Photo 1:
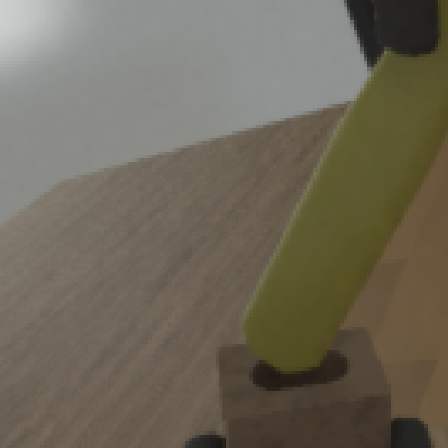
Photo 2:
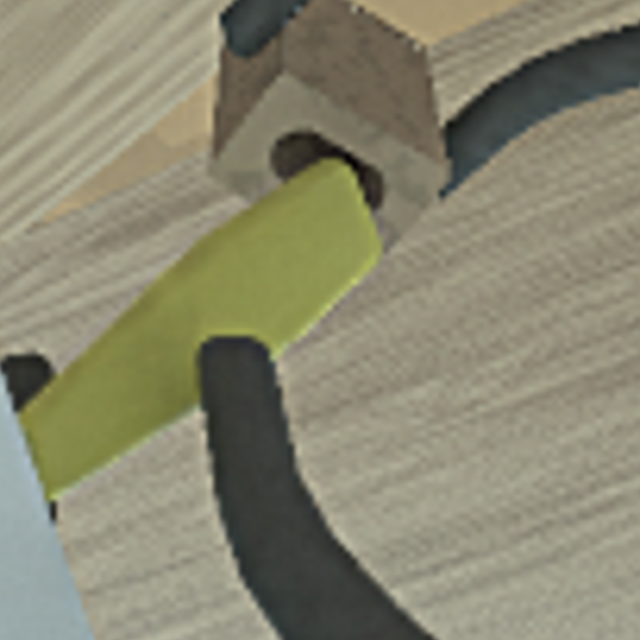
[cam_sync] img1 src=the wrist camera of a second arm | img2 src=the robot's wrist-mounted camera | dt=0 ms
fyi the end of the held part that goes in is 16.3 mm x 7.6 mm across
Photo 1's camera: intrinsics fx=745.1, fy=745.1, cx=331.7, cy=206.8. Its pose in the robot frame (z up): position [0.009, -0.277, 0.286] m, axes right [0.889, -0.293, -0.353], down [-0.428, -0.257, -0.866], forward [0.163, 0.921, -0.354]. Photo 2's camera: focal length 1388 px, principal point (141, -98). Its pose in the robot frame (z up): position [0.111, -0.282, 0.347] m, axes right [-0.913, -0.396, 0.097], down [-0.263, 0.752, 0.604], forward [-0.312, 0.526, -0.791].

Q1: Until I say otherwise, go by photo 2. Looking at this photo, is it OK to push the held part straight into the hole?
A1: Not yet. Tilt the held part's back end 19 degrees right and 20 degrees away from the camera, pivoting on its leading end. Roll it 30 degrees counterclockwise, as seen from its back end. Shift the held part 3.2 mm left and 3.8 mm toward the camera. Then push it straight in.
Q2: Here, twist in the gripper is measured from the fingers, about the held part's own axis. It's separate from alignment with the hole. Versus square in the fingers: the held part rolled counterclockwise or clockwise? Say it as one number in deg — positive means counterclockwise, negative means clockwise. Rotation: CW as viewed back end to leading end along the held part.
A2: +19
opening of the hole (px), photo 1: (300, 369)
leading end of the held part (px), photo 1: (272, 356)
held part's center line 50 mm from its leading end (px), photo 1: (401, 116)
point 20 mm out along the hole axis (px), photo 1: (294, 275)
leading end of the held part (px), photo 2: (352, 208)
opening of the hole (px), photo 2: (327, 174)
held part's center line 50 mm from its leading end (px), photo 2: (211, 318)
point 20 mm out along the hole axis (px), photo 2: (331, 259)
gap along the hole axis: 2.9 mm
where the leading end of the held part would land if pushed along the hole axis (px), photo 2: (351, 196)
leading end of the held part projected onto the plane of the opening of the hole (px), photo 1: (273, 369)
